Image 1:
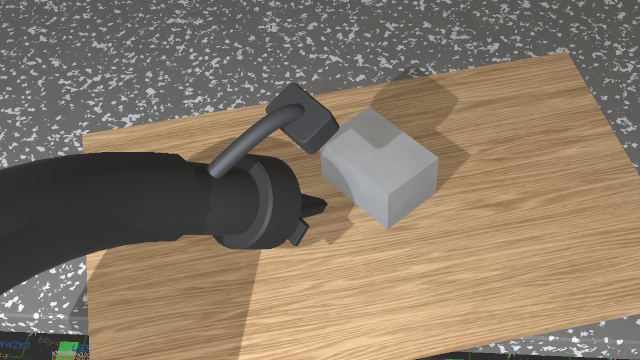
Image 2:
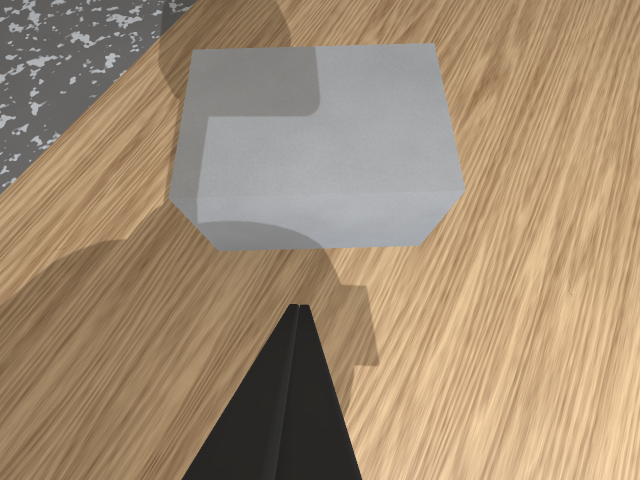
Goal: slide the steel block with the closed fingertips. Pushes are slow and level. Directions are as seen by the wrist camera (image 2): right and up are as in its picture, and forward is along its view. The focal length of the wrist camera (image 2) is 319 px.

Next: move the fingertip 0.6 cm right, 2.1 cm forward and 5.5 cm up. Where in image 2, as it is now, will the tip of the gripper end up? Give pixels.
(315, 181)

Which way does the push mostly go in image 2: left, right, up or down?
up

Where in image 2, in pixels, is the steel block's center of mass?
(316, 156)

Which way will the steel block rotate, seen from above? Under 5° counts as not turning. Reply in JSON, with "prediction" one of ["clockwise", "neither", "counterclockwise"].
{"prediction": "neither"}

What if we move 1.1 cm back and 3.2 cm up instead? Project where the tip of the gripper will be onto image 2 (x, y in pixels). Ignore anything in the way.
(297, 231)
